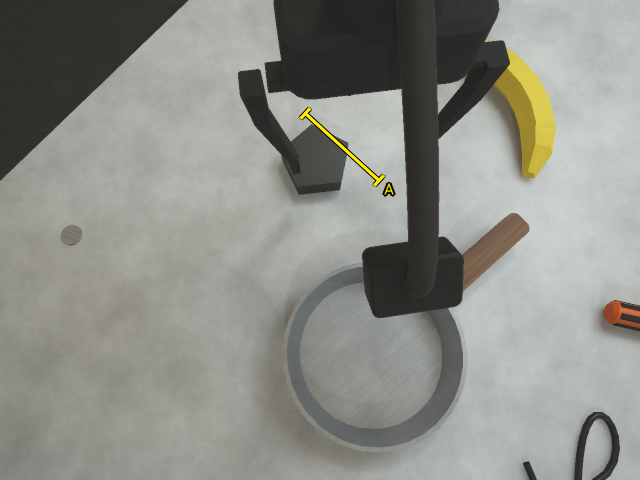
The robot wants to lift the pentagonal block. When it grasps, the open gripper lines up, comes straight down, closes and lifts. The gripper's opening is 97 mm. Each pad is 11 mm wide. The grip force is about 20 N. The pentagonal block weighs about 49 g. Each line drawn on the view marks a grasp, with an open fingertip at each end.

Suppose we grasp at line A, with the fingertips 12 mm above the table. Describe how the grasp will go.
It slips out as the fingers close.

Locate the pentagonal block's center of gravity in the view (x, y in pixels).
(315, 161)
